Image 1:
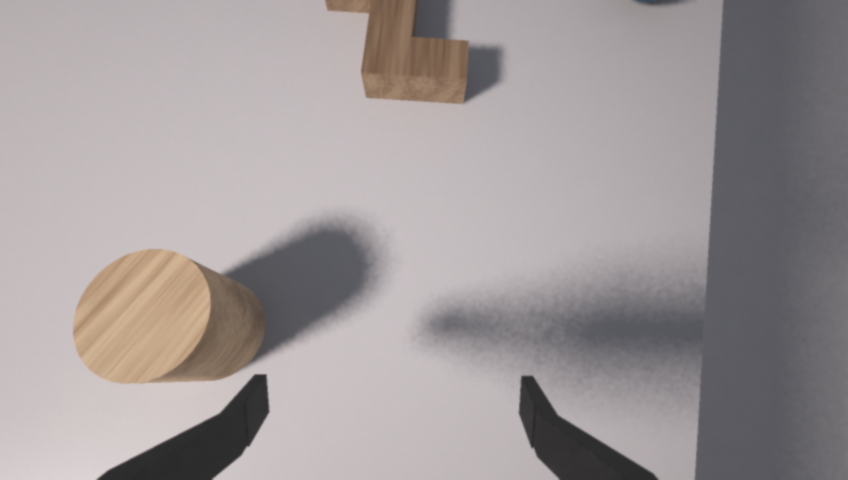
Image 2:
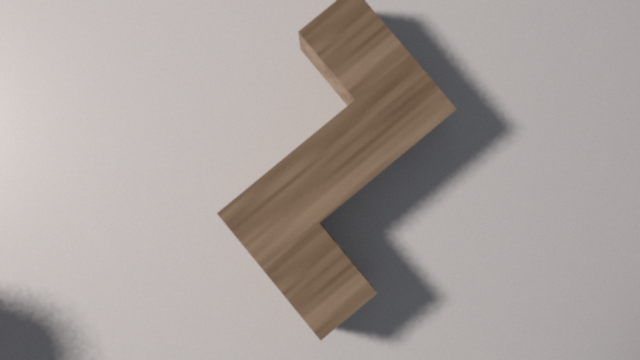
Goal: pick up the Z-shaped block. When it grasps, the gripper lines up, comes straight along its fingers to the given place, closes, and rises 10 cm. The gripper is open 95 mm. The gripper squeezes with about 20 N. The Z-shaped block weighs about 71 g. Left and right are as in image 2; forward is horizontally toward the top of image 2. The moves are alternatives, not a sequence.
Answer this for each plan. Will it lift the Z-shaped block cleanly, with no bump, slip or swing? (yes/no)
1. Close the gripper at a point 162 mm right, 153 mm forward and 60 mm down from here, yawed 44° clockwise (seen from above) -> no
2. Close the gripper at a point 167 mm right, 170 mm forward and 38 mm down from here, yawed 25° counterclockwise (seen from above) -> no
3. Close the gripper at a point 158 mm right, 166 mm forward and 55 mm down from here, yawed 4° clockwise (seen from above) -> yes
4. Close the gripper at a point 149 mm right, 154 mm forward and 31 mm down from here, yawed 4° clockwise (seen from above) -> no
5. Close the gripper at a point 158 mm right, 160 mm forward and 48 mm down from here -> yes
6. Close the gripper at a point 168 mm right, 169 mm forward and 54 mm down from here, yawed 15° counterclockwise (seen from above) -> yes
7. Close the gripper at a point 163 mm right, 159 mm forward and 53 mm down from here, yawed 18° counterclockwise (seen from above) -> yes
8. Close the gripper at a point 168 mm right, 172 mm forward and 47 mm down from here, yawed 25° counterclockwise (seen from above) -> yes
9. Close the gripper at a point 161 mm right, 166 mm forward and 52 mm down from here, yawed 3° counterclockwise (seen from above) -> yes
